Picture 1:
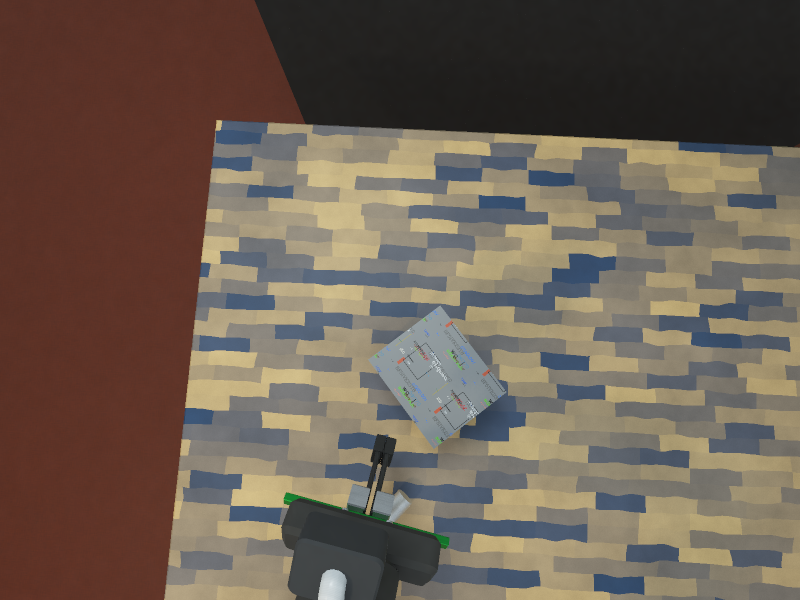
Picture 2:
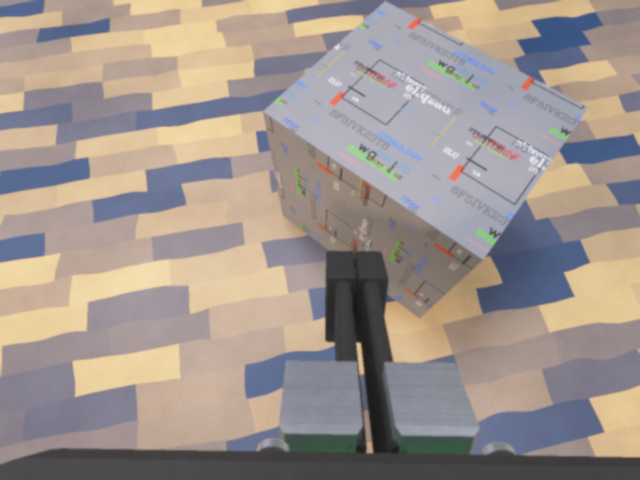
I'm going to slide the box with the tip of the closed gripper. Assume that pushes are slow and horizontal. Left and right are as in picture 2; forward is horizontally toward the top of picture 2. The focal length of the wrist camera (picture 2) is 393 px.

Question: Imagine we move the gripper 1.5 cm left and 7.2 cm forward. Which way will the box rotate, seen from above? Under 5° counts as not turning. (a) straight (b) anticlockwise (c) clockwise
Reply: c

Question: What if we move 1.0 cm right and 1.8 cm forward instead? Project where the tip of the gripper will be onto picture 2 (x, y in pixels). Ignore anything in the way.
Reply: [381, 233]

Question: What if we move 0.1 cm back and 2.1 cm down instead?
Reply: [348, 303]
